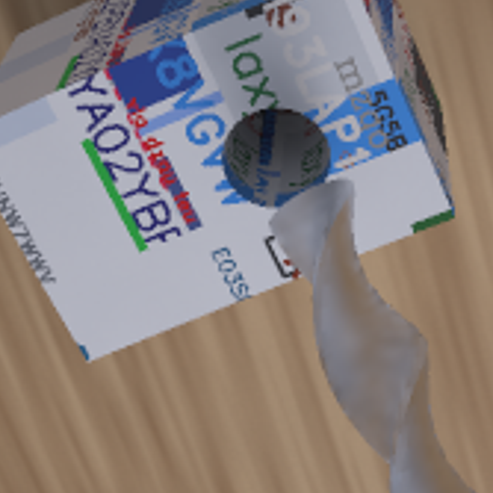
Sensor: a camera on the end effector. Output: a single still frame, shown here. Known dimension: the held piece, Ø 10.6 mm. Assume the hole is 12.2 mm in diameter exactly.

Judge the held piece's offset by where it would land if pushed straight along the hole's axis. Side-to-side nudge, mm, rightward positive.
-4 mm

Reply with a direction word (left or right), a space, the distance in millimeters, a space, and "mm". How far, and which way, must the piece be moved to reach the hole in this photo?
left 4 mm

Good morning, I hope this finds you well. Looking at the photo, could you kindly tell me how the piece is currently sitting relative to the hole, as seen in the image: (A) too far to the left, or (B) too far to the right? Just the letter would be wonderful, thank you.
B

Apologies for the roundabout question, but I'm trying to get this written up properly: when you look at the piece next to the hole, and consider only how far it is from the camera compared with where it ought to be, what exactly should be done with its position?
Move it closer to the camera

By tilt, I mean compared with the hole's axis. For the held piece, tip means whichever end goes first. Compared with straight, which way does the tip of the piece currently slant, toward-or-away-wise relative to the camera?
Toward the camera

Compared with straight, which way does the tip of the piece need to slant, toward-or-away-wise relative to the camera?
Away from the camera

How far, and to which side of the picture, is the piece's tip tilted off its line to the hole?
16.7° to the left

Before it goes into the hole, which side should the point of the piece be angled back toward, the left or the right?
It should be angled back toward the right.

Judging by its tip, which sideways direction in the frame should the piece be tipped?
Right
